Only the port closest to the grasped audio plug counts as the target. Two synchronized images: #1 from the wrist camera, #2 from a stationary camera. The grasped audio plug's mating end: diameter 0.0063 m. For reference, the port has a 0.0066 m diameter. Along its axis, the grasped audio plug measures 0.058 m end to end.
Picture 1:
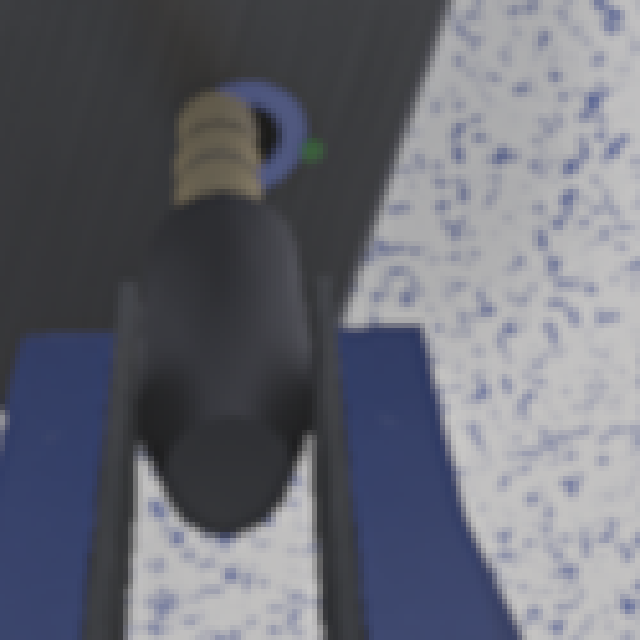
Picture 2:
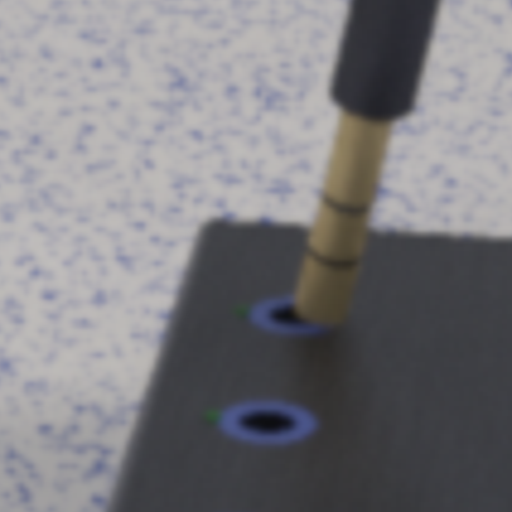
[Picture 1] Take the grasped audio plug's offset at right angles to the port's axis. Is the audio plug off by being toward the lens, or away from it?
Toward the lens, 2.4 mm.
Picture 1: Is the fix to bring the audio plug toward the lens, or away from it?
Away from the lens, 2.4 mm.
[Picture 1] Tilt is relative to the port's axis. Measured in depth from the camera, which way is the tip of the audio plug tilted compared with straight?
Away from the camera
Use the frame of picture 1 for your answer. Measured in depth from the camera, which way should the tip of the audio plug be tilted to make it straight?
Toward the camera
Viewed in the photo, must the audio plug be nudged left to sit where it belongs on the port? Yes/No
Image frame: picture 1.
No
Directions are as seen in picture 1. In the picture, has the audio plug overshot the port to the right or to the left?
It has overshot to the left.
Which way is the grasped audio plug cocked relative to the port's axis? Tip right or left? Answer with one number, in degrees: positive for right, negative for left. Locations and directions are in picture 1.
4
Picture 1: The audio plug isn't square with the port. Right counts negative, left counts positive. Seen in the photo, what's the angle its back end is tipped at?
4°
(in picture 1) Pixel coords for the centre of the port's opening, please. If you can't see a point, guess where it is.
(244, 138)
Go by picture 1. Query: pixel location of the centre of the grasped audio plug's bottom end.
(216, 125)
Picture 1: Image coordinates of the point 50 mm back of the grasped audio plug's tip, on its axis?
(225, 403)
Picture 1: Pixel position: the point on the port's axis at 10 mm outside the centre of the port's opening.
(262, 200)
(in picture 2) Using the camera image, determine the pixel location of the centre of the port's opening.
(295, 316)
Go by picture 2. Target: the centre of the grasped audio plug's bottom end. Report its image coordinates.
(319, 316)
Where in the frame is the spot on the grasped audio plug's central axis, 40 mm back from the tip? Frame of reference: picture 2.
(390, 22)
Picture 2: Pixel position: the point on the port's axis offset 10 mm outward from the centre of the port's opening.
(299, 236)
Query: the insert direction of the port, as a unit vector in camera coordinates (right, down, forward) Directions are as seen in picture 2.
[0.02, 0.88, 0.47]
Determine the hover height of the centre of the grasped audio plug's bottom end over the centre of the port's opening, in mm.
0.7 mm
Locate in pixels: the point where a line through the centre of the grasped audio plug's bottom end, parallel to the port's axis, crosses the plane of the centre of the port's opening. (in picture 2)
(319, 321)
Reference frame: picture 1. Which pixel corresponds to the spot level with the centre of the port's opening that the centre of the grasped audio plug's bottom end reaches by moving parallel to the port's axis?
(215, 121)
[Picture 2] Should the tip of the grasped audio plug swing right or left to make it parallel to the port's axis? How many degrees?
right, 9°
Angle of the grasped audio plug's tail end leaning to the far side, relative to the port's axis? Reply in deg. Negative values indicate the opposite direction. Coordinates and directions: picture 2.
-11
